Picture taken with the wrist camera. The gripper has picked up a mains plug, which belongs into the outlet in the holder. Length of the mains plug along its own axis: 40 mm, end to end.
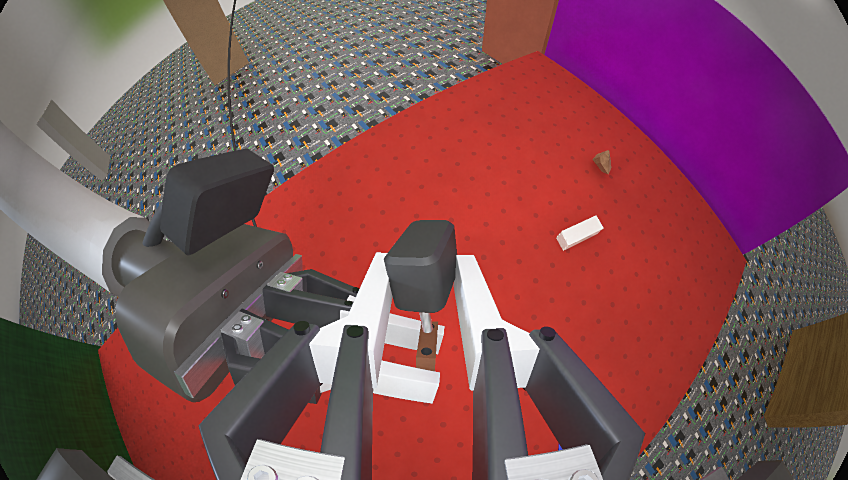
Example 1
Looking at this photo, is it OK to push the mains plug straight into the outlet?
Not yet. Tilt the mains plug's back end 9 degrees right and 4 degrees away from the camera, pivoting on its leading end. Twist it 12 degrees counterclockwise, as seen from its back end. Shift the mains plug 2 mm left and 3 mm away from the camera. Then slide it straight in.

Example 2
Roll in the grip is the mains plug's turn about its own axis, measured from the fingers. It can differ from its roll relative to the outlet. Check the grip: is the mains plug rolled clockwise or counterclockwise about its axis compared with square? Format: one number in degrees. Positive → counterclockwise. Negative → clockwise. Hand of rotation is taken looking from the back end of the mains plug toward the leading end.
-16

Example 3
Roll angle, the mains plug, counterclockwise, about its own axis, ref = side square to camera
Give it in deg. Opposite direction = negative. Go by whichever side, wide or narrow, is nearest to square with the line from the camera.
-21
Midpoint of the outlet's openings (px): (428, 338)
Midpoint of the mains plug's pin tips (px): (433, 315)
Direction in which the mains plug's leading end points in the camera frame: [0.14, 0.89, 0.43]
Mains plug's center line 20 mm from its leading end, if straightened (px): (435, 277)
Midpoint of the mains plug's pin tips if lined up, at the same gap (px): (429, 312)
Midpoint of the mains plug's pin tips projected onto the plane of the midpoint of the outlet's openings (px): (432, 342)
